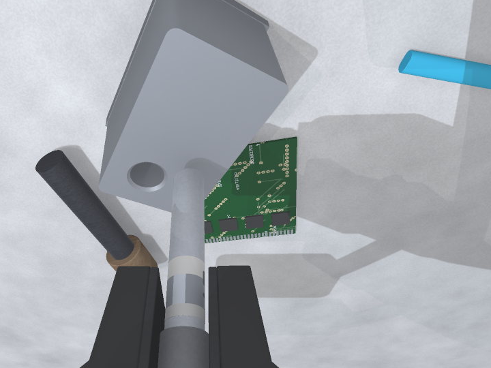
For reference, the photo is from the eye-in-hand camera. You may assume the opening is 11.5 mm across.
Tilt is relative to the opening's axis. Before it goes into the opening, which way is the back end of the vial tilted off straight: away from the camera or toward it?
The back end is tilted 2° away from the camera.
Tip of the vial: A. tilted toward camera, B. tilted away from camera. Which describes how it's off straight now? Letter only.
A
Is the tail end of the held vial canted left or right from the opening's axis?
left
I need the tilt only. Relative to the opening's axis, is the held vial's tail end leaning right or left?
left
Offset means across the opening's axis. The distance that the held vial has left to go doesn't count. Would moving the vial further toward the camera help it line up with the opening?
No
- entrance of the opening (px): (147,177)
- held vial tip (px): (188,177)
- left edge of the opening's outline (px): (130,177)
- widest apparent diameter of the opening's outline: 34 px
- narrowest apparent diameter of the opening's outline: 25 px
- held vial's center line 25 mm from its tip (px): (187,242)
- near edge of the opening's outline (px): (146,164)
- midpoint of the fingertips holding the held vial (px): (185,293)
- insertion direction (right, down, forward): [-0.05, -0.79, 0.61]
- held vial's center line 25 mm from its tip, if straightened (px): (193,241)
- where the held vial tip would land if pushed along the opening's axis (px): (188,164)
